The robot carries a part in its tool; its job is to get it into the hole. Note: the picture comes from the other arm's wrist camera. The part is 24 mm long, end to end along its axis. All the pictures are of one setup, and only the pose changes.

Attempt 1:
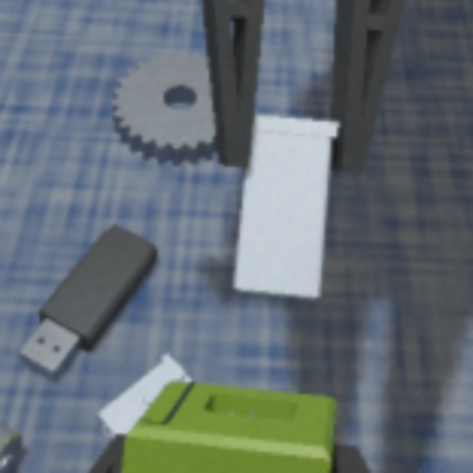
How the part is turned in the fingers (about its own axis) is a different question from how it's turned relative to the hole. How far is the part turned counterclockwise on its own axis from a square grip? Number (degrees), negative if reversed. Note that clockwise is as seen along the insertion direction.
-20

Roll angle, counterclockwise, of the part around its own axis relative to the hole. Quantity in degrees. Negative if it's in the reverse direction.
2

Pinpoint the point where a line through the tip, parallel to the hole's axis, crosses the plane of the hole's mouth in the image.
[269, 412]

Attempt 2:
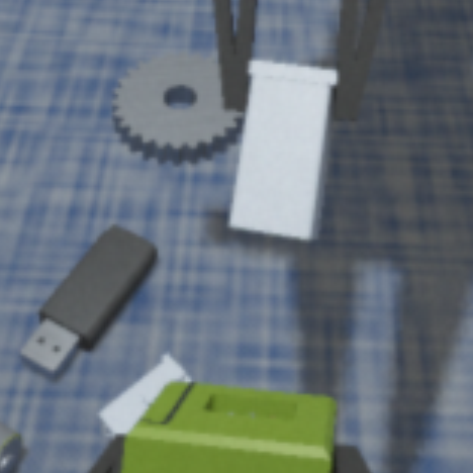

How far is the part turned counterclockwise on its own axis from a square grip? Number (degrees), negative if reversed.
-9

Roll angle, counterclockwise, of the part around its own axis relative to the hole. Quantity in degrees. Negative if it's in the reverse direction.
-6

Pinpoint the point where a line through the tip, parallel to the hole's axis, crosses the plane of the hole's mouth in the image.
[261, 409]

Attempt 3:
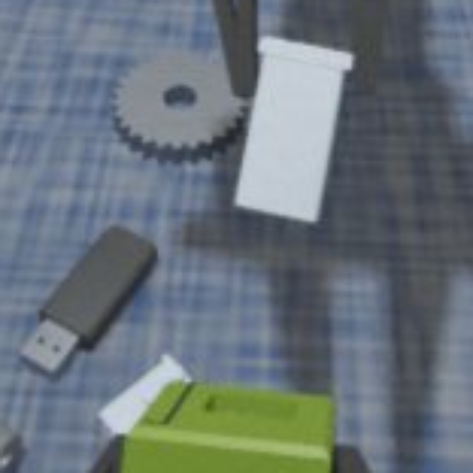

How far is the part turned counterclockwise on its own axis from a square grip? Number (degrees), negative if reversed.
-1

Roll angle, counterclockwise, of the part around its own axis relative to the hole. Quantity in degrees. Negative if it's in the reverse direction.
0

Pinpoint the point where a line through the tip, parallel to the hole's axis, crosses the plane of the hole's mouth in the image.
[263, 412]

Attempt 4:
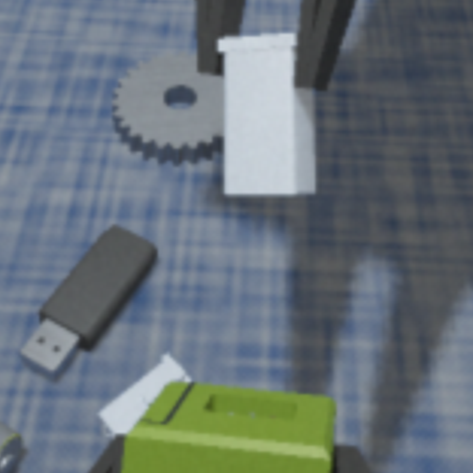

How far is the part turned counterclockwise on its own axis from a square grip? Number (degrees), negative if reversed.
1

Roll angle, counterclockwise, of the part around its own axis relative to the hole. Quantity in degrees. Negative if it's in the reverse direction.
-21

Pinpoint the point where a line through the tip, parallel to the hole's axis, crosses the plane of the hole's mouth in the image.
[255, 395]

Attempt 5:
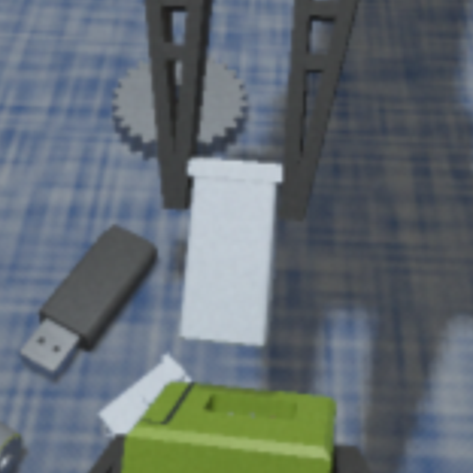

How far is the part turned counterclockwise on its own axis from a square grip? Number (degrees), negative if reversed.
0

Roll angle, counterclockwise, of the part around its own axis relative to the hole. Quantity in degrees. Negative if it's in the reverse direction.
0

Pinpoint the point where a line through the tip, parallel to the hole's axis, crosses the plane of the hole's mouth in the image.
[219, 406]

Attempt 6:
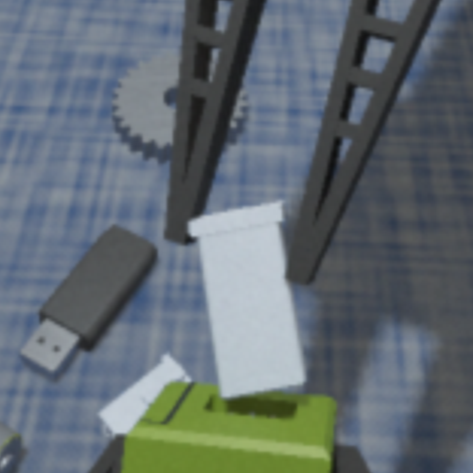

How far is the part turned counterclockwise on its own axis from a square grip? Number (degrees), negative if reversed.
11

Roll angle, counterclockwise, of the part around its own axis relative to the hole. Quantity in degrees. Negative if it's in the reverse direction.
2

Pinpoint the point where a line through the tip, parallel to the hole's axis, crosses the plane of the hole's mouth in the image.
[263, 405]

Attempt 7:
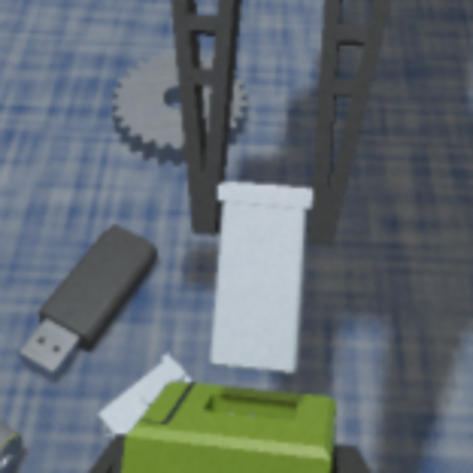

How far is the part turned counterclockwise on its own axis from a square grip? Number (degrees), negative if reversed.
0

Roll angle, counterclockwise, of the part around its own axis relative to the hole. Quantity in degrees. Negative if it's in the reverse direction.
0

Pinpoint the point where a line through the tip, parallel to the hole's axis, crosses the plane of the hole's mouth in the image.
[251, 406]

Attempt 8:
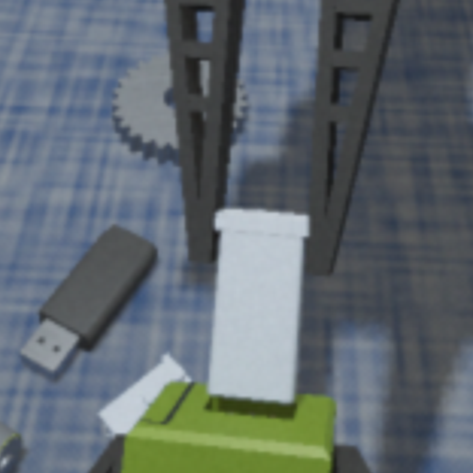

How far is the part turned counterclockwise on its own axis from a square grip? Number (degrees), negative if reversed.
6

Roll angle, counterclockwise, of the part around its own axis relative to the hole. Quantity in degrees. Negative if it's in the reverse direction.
0

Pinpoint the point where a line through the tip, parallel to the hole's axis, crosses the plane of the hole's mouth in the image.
[251, 406]
